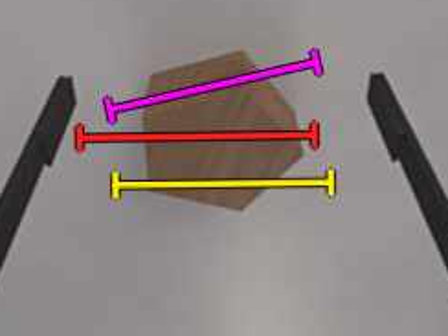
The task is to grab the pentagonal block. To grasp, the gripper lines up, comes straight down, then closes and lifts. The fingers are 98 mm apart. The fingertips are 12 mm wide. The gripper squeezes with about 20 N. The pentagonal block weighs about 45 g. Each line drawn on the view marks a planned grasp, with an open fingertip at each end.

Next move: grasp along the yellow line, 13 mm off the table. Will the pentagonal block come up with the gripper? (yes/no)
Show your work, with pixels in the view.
Open fingertips: (115, 185) and (331, 182)
Way in: clear.
The fingers overlap it by 13 mm from their tips.
They meet a corner or a slope.
That's too steep for friction to hold.
Answer: no
